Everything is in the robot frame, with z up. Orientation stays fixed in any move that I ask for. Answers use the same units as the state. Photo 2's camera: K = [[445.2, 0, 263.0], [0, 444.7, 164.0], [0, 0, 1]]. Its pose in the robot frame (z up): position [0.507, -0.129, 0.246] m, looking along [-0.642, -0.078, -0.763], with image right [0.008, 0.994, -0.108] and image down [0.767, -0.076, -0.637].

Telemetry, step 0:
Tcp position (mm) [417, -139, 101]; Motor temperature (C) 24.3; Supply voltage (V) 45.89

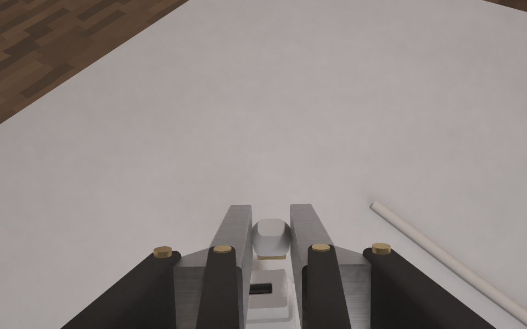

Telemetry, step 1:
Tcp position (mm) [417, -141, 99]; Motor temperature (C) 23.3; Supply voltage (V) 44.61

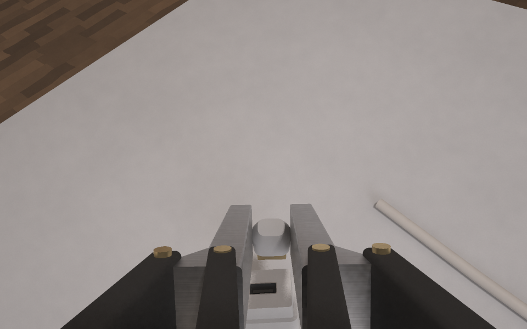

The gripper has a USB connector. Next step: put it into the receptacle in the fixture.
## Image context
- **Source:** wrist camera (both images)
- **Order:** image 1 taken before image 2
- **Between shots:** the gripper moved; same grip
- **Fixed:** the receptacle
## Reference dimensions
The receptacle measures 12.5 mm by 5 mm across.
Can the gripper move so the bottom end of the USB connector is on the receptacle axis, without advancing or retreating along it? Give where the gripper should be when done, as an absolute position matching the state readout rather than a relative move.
[419, -148, 99]
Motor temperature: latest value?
23.3 C
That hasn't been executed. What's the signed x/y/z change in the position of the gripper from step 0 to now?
[0, -2, -2]
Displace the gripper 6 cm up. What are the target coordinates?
[417, -141, 159]
